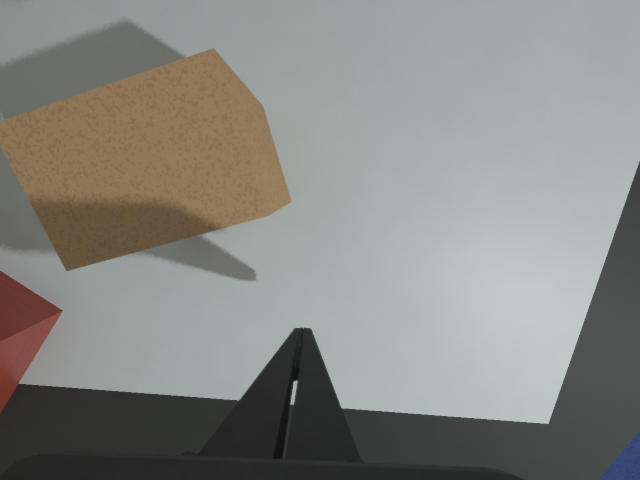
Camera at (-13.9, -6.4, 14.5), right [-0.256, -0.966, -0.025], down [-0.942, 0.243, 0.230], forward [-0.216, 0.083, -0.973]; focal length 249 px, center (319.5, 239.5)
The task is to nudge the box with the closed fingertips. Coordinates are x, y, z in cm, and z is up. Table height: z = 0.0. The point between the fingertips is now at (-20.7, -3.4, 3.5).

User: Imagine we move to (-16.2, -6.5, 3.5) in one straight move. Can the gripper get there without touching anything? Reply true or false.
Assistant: true

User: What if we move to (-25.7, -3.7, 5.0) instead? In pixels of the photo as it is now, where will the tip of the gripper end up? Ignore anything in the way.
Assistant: (333, 440)

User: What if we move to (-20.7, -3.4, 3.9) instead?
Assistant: (301, 338)
